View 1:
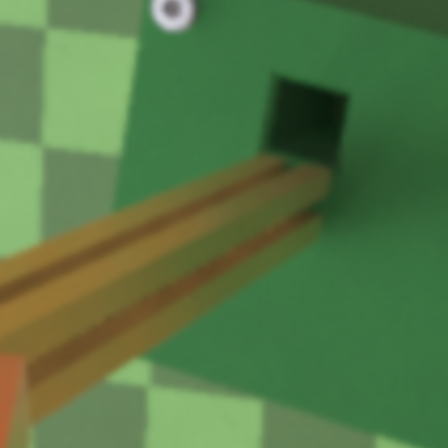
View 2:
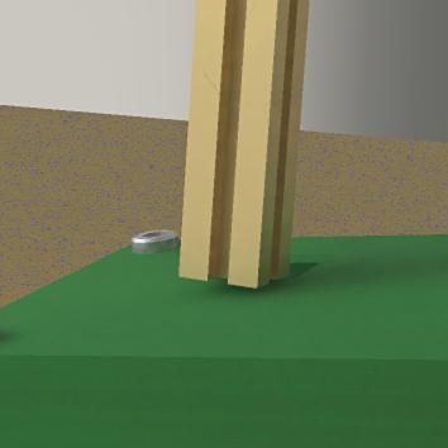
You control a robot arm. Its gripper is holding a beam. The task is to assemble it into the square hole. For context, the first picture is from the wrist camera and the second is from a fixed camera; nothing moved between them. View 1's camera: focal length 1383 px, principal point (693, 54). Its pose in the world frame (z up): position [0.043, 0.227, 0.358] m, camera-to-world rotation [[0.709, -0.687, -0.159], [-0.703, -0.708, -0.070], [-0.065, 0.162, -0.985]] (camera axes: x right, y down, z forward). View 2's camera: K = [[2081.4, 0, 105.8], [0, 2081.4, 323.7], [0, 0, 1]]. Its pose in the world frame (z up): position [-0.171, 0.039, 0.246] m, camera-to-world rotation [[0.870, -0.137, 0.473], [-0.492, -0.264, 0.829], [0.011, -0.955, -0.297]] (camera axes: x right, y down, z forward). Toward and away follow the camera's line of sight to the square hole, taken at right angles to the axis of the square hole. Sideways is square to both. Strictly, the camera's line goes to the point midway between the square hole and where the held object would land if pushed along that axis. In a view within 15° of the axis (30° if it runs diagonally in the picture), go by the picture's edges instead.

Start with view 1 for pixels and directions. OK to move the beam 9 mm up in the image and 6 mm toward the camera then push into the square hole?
Not yet. Tilt the beam's rear end 10° away from the camera, pivoting on its tip. Then make that move, and push it straight in.
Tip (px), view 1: (289, 197)
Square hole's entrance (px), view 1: (305, 123)
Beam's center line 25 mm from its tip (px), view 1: (218, 233)
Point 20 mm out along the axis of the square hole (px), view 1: (226, 151)
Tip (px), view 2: (234, 275)
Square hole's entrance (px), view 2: (268, 266)
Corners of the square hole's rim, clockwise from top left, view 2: (211, 277), (247, 257), (325, 256), (291, 276)
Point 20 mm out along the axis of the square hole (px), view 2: (251, 106)
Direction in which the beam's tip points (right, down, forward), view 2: [-0.05, 0.97, 0.22]
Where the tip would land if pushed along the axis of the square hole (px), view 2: (235, 286)
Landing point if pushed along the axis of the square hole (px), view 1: (294, 195)
